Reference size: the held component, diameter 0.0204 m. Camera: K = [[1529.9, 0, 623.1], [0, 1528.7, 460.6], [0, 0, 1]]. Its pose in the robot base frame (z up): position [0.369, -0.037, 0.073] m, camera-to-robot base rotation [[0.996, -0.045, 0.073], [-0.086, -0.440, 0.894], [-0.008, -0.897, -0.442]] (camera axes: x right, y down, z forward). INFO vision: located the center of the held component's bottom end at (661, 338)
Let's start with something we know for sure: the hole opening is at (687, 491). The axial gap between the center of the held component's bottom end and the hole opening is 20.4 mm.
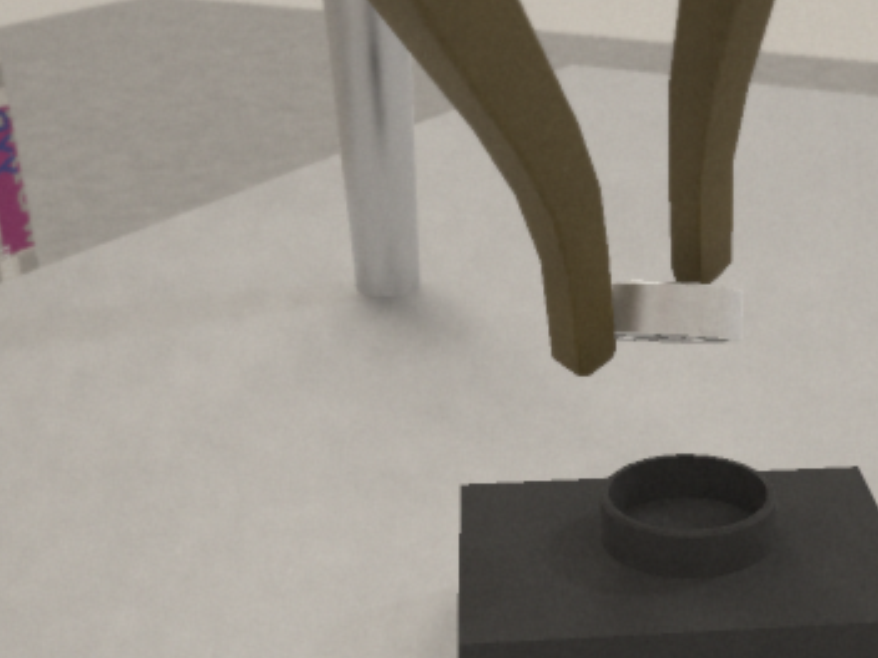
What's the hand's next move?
Swing the held component's tail end 24.8° nearer to the camera, pivoting on its bottom. Move the held component 3.5 mm to the right and 3.0 mm nearer to the camera. Then guide it straight in.
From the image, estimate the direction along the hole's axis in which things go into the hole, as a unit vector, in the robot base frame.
[0.00, 0.00, -1.00]
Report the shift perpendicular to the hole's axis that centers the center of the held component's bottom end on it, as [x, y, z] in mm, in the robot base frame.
[3.2, -3.4, 0.0]
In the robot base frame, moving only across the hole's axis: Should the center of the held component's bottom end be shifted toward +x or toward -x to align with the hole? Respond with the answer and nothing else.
+x
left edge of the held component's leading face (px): (582, 335)
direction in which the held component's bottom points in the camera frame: [-0.04, 1.00, 0.03]
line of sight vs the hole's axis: 62.6°
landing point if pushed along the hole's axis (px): (661, 480)
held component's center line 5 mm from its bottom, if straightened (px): (661, 301)
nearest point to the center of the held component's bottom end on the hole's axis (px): (689, 347)
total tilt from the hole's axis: 24.9°
